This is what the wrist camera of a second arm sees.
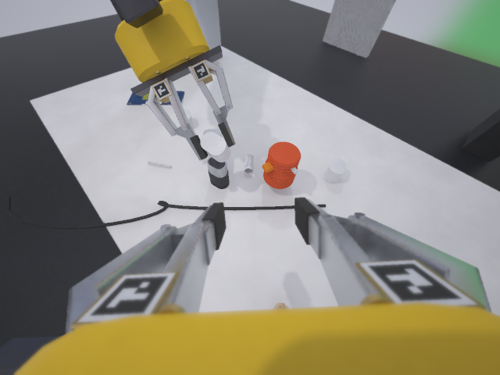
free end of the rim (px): [216, 162]
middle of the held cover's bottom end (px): [219, 151]
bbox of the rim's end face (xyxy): [206, 155, 226, 169]
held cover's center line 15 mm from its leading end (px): [216, 147]
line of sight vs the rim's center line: 41 degrees
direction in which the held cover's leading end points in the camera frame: [0.11, 0.17, 0.98]
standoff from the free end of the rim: 22 mm
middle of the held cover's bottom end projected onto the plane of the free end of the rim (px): [220, 162]
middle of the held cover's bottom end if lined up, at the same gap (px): [214, 151]

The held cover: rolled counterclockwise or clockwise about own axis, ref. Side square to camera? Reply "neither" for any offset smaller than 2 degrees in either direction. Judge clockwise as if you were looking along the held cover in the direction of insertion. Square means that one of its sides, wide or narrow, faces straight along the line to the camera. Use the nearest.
counterclockwise

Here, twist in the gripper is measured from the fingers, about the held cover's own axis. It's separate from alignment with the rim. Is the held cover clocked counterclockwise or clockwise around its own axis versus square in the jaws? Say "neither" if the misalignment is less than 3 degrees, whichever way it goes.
counterclockwise

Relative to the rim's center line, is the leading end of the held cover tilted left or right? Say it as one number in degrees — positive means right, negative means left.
13

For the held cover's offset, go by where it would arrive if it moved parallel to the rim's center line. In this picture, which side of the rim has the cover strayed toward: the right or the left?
It has strayed toward the right.

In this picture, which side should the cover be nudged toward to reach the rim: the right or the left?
It should be nudged toward the left.

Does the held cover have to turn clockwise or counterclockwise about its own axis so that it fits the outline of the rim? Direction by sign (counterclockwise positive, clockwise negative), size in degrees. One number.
4

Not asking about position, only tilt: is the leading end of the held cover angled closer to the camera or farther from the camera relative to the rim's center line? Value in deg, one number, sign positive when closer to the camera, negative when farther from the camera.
-21
